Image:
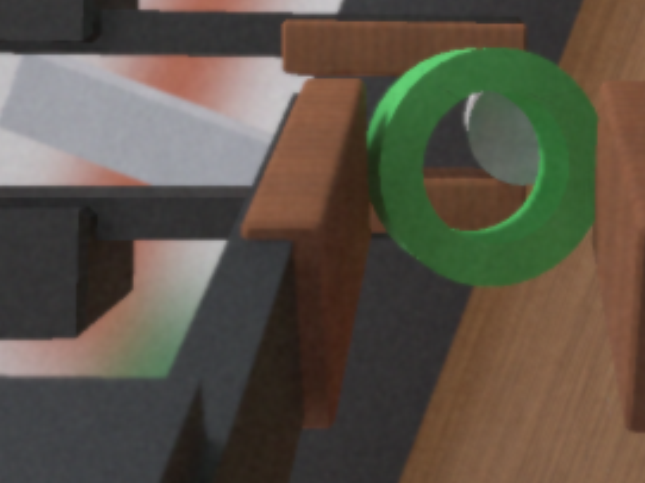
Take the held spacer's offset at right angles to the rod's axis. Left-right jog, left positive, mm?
-5.8 mm

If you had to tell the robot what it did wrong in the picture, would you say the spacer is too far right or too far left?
I'd say it's too far left.

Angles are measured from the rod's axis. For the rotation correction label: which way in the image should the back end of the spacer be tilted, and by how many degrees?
Left, 18°

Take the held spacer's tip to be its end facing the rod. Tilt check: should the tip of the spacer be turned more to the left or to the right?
right

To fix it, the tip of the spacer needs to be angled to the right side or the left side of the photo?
It needs to be angled to the right side.

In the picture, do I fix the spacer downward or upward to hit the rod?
Fix it upward in the picture.

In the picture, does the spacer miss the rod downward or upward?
It misses downward in the picture.
